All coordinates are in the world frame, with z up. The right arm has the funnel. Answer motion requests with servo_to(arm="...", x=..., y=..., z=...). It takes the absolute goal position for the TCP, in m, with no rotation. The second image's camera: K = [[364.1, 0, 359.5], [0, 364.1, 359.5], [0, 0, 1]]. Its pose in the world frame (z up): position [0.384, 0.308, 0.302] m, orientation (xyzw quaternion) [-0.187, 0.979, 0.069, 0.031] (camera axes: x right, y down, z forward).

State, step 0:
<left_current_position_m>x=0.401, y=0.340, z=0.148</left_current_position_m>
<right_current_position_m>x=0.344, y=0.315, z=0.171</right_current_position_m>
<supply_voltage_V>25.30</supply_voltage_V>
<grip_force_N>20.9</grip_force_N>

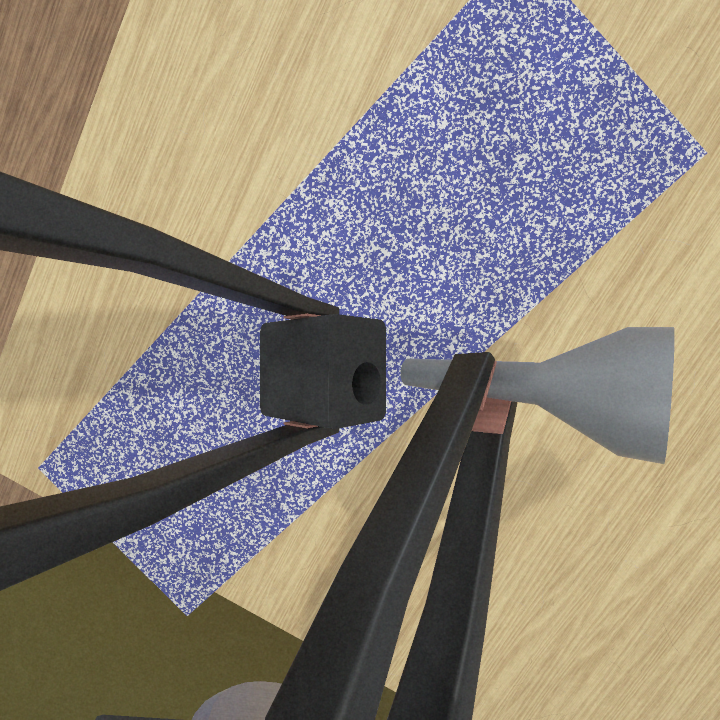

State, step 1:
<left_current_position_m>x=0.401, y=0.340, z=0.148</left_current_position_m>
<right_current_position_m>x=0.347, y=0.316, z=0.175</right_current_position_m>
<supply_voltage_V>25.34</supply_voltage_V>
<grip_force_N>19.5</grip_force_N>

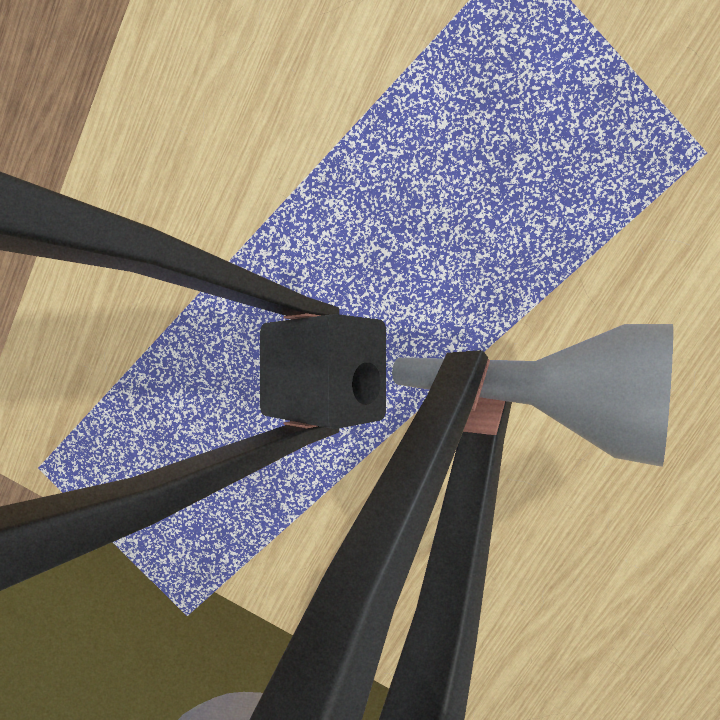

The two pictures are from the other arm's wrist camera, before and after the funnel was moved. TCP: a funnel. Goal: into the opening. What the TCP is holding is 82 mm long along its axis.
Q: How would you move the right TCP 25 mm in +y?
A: servo_to(arm="right", x=0.347, y=0.341, z=0.175)
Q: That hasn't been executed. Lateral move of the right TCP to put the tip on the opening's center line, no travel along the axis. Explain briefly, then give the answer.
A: Now at x=0.347, y=0.316, z=0.175
Move by x=0.004, y=0.006, z=0.008
x: 0.347 + 0.004 = 0.351
y: 0.316 + 0.006 = 0.322
z: 0.175 + 0.008 = 0.183
Answer: servo_to(arm="right", x=0.351, y=0.322, z=0.183)
